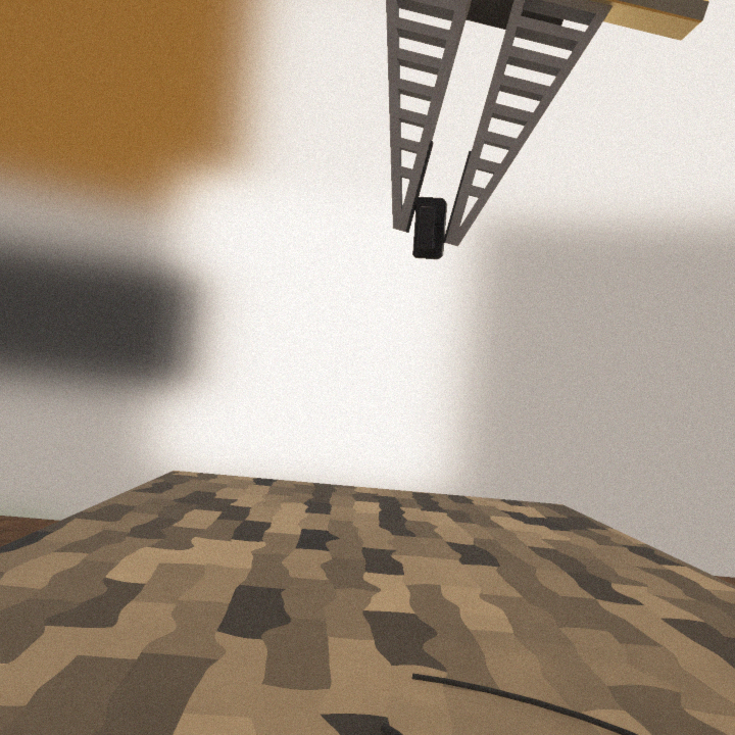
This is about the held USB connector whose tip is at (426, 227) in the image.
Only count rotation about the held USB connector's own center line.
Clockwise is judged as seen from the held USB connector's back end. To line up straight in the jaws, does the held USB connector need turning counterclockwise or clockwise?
counterclockwise
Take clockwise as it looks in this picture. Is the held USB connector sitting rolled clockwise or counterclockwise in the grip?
counterclockwise
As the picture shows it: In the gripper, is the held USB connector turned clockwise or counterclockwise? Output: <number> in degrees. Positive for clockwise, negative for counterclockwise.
-12
